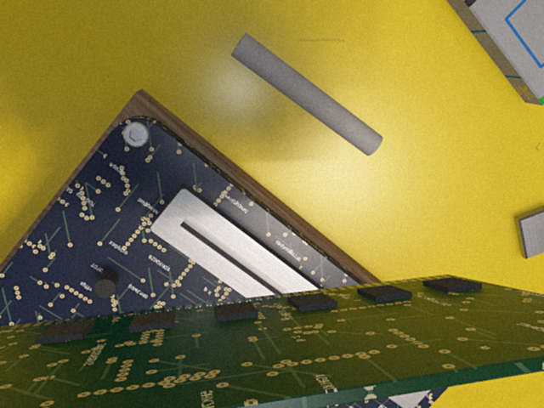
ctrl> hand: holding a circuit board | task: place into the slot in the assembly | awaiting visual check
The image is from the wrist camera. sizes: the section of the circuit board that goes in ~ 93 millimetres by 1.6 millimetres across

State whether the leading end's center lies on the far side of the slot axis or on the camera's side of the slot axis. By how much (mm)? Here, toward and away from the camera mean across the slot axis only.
29.7 mm to the camera's side

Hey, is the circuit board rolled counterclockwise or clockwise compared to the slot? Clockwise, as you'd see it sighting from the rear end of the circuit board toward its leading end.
Counterclockwise

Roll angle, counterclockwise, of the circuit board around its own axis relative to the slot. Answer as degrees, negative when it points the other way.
43

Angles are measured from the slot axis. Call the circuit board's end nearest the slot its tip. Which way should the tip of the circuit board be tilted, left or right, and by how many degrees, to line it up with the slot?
Right, 7 degrees

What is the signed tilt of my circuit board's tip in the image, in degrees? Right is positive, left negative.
-7°

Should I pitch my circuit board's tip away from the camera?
No.

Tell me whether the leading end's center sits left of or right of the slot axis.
Left

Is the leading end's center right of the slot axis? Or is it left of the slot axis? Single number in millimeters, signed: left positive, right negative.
13.8

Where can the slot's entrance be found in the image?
(309,312)

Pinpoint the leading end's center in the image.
(244,301)

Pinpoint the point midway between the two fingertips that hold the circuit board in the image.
(289,338)

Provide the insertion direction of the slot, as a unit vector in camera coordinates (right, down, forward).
[-0.16, -0.26, 0.95]

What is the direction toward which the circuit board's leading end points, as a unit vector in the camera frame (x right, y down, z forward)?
[-0.18, 0.03, 0.98]

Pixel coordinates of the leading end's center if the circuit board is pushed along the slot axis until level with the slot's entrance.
(231,244)
